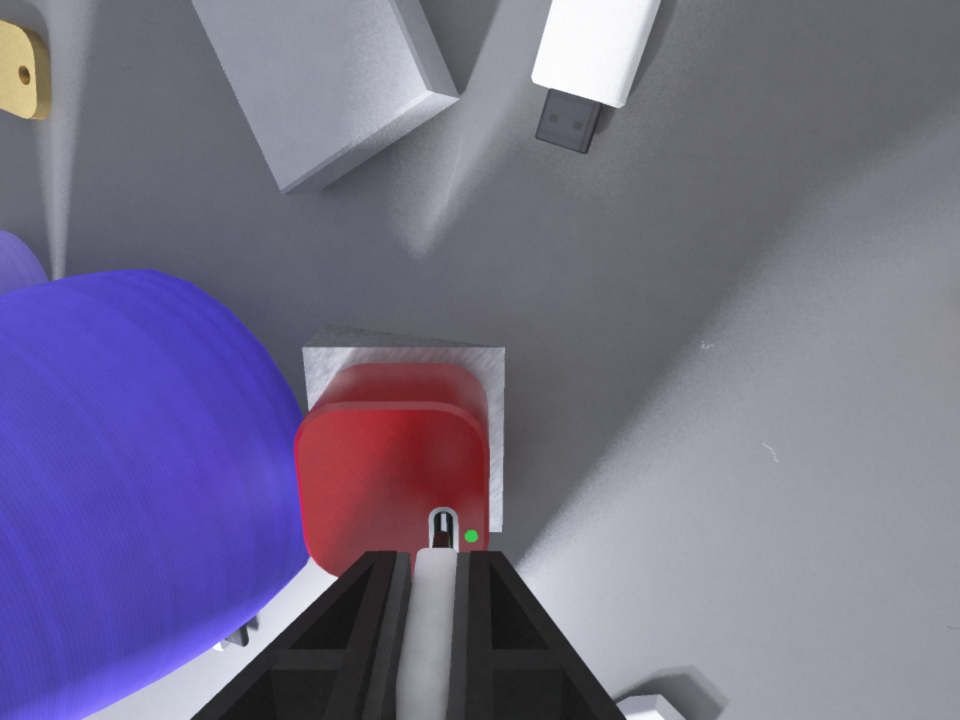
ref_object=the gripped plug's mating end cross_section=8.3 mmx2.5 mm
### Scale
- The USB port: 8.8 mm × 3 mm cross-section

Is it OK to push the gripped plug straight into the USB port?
Yes. It's lined up and straight, so guide it straight in.
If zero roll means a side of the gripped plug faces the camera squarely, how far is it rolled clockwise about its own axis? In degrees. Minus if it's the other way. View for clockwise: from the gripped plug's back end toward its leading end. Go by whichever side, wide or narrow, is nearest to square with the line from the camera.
-6
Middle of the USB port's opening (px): [443, 535]
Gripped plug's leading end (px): [442, 552]
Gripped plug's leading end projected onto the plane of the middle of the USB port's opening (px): [443, 535]
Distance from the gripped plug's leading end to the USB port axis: 0.0 mm
